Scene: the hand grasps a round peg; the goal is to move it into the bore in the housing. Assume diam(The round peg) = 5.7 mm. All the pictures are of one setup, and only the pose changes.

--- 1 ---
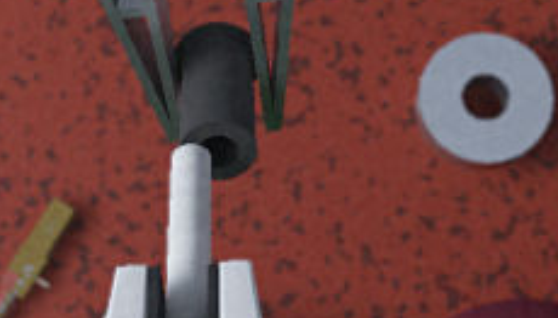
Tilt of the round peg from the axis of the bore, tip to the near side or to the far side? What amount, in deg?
0 degrees

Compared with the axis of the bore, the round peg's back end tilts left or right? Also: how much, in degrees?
0 degrees
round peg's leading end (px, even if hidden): (191, 156)
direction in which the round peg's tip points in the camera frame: [-0.02, -0.61, 0.79]
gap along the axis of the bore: 0.8 mm

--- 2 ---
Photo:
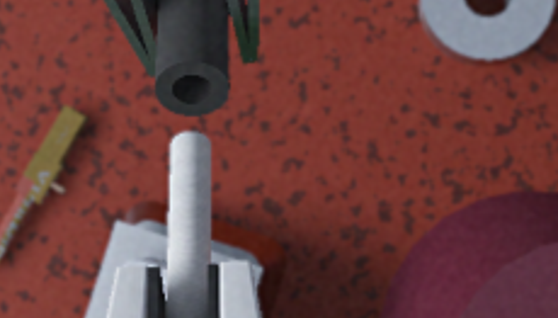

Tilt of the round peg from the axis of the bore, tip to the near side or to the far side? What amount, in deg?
0 degrees

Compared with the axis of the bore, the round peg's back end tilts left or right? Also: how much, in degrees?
0 degrees
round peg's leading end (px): (191, 142)
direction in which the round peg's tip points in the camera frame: [-0.02, -0.69, 0.72]
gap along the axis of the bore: 11.2 mm

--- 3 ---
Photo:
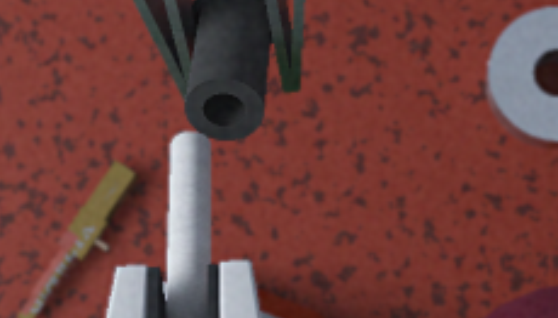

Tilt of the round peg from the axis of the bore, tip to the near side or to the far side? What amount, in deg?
near side, 4 degrees

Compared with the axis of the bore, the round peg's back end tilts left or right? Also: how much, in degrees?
right, 6 degrees
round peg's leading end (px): (191, 142)
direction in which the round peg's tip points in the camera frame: [-0.02, -0.69, 0.72]
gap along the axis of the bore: 0.8 mm

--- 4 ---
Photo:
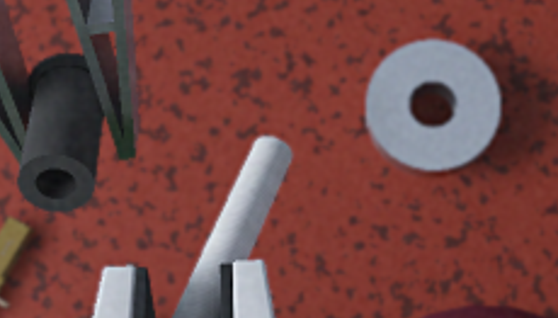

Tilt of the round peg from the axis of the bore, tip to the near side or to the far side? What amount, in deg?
near side, 9 degrees

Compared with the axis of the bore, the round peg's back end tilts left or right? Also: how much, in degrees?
left, 20 degrees
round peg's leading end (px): (274, 148)
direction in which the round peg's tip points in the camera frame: [0.33, -0.66, 0.67]
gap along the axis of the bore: 1.4 mm
